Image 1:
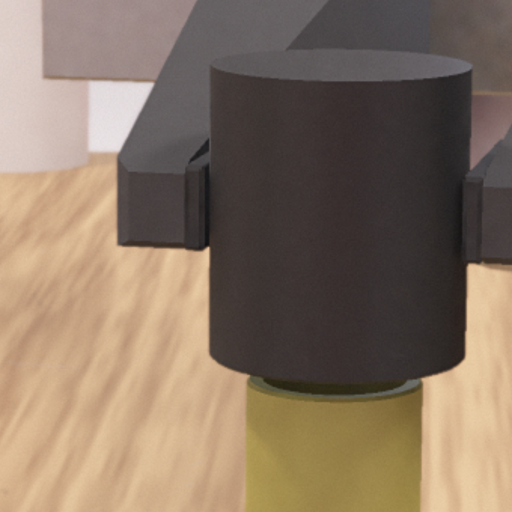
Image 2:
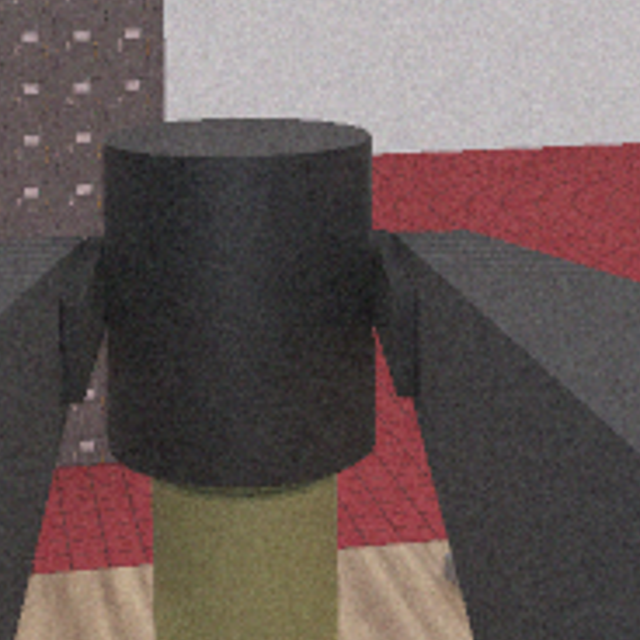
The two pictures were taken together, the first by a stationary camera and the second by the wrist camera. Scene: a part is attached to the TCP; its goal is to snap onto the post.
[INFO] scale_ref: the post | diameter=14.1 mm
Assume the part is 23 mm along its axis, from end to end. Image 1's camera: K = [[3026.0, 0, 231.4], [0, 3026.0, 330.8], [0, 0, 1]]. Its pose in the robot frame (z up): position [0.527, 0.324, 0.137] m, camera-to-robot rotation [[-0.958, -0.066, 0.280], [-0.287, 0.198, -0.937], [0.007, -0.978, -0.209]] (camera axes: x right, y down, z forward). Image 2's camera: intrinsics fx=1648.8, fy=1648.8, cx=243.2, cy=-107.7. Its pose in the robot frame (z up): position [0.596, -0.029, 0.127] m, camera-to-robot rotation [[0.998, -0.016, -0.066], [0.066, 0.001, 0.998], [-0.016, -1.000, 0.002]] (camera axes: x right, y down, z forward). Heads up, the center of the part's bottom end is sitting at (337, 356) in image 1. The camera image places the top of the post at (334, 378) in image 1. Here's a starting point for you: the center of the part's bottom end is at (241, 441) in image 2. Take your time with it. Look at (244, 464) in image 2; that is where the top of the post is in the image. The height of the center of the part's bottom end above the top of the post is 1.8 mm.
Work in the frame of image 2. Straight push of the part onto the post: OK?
Yes. It's lined up and straight, so slide it straight on.
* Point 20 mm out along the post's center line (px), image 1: (338, 129)
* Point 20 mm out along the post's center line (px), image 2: (239, 201)
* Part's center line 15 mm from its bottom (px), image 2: (238, 244)
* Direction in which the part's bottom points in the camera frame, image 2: [0.02, 1.00, 0.00]
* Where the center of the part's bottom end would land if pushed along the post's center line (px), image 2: (242, 465)
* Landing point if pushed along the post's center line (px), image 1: (336, 378)
